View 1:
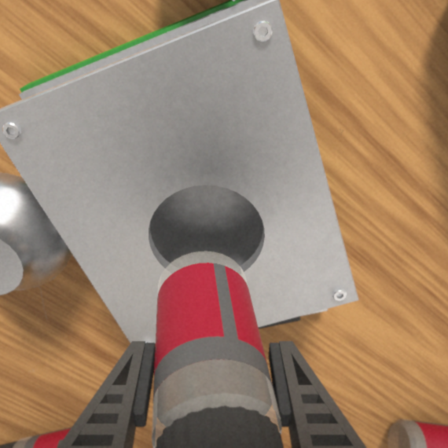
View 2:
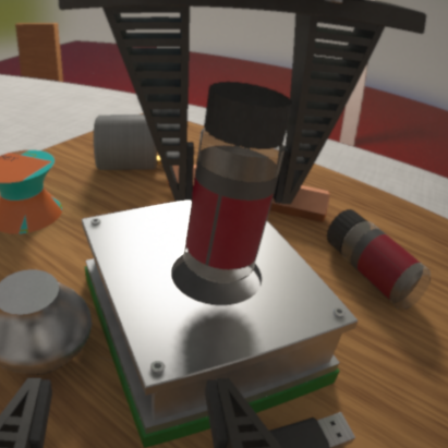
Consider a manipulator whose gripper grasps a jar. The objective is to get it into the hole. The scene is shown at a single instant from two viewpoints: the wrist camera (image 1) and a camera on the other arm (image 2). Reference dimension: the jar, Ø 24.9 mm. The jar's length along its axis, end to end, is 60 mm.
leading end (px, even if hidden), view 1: [202, 283]
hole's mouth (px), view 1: [206, 237]
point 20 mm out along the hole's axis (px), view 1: [205, 279]
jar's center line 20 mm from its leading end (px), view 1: [207, 335]
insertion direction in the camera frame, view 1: [0.00, -0.49, 0.87]
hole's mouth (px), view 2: [216, 273]
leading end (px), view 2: [217, 263]
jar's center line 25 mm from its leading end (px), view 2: [231, 200]
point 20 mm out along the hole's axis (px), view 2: [221, 229]
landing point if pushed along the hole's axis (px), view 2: [215, 287]
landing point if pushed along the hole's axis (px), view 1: [202, 259]
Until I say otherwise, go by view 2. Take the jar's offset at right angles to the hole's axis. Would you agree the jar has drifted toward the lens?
Yes
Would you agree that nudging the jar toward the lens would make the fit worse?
Yes
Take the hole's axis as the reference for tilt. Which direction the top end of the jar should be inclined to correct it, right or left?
It should be inclined to the left.
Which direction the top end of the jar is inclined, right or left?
It is inclined to the right.
